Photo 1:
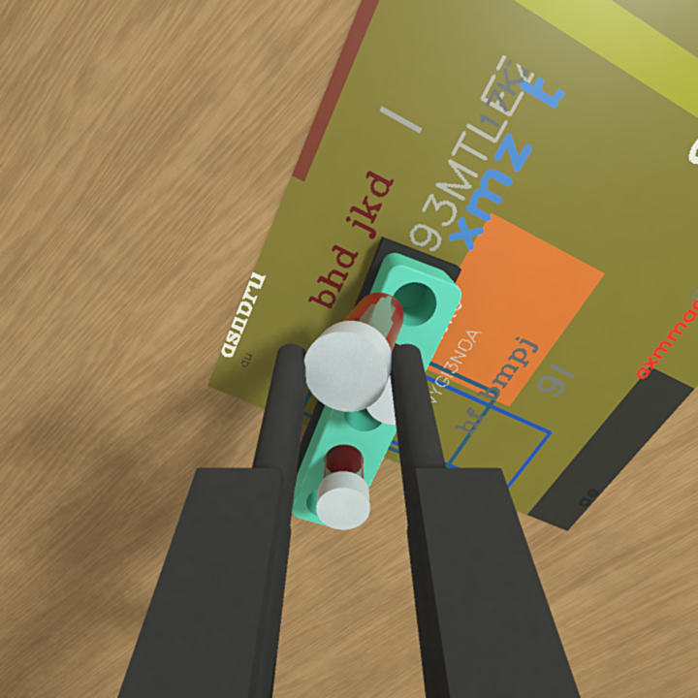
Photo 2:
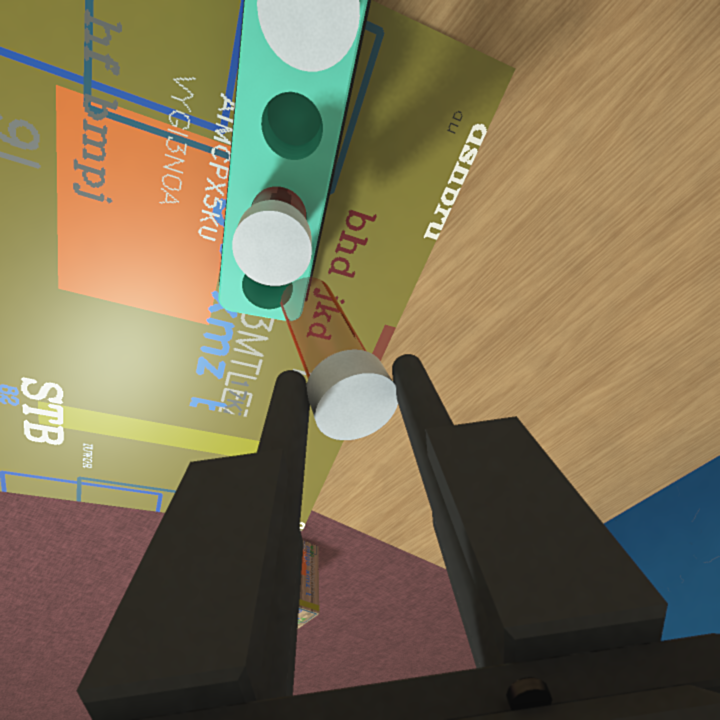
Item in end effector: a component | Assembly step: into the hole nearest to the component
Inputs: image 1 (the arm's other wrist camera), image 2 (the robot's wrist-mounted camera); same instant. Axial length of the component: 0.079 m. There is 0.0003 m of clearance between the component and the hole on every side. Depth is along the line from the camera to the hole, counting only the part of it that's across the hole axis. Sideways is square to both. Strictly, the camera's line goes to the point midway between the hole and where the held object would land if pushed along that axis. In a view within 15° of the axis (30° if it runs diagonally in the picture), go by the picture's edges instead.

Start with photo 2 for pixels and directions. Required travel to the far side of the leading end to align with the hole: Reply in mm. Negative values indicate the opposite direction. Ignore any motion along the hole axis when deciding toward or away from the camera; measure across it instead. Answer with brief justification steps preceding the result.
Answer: Photo 2: leading end at (306, 300), hole at (267, 287)
Photo 1: leading end at (379, 315), hole at (413, 304)
Let g be the gap along the axis, d the offset away from photo 2's camera, and s the offset to the right in photo 2
s ≈ 19.5 mm
In photo 2 it looks 2.5 mm out along the axis: 0.45 g + 0.89 d - 0.08 s = 2.5
In photo 1 it looks -2.3 mm out along the axis: 0.32 g - 0.69 d - 0.64 s = -2.3
Solving: g = 19.9 mm, d = -5.5 mm
Answer: 5.5
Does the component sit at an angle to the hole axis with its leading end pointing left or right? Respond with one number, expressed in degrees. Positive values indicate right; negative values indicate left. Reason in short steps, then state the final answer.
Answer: Leading end at (306, 300)
50 mm back along its center line: (335, 360)
If it were straight, that would be at (305, 360)
The difference has a component of 29.6 px right
At about 2.57 px/mm, that's 29.6 / 2.57 = 11.5 mm
Its rear end leans asin(11.5 / 50) = 13° that way, so its leading end points left
Answer: -13
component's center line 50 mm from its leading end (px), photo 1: (360, 346)
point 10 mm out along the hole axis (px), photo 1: (416, 310)
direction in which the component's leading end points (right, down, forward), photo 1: [0.22, -0.33, 0.92]
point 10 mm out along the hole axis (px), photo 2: (266, 296)
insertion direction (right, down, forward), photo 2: [-0.09, -0.57, 0.81]
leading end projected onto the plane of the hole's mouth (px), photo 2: (306, 282)
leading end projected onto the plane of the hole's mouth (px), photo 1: (377, 304)
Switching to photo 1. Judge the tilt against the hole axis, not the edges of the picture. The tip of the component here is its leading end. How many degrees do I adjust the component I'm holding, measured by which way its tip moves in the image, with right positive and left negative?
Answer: -11°
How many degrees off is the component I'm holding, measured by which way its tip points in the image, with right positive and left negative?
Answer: 11°
